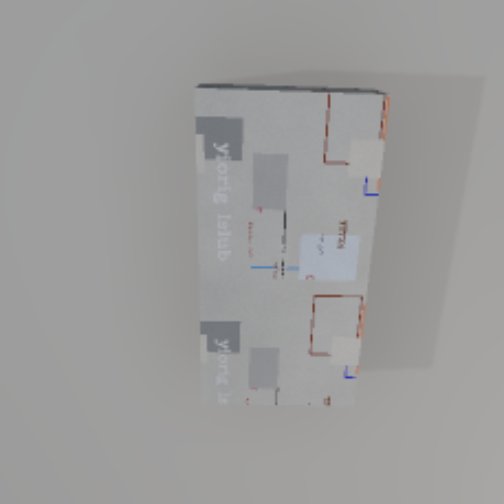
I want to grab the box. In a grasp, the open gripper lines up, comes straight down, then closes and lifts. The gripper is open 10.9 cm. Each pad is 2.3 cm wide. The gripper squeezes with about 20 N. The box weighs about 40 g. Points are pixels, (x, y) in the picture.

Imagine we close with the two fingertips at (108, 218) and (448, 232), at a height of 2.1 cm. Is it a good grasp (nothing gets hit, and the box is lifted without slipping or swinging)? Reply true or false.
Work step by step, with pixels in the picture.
Way in: clear.
The fingers overlap it by 1.0 cm from their tips.
Width at the pads: 5.3 cm
Once gripped, the pads press on it head-on.
Weight: about 40 g
Center of mass: (282, 255), 1.1 cm horizontally from the middle of where it's gripped
The pads can hold that.
Answer: true
